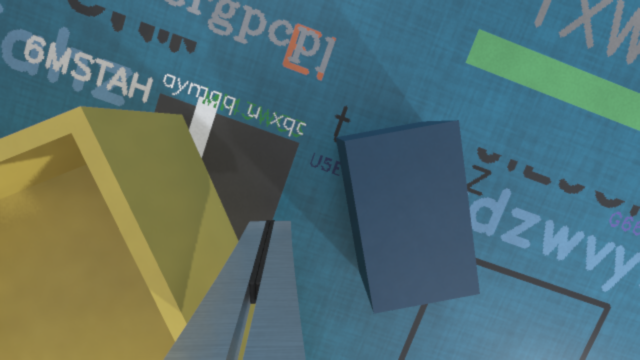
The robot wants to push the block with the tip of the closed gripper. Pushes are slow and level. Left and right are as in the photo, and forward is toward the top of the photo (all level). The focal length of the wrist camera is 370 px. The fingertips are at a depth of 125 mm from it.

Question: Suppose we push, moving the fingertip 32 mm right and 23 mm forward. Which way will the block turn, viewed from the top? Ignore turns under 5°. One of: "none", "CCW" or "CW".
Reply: CW

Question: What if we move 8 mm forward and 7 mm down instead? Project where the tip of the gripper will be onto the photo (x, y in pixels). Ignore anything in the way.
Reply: (272, 198)
